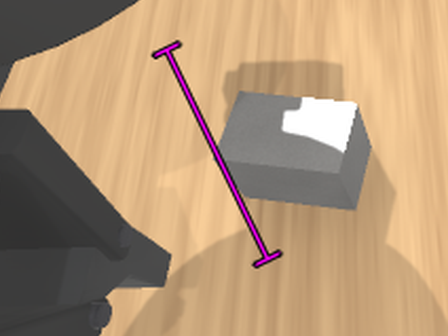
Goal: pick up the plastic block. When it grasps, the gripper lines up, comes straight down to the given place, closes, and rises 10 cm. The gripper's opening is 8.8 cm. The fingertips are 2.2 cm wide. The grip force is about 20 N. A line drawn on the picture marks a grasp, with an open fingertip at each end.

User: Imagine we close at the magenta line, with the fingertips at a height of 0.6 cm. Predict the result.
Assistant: It slips out as the fingers close.
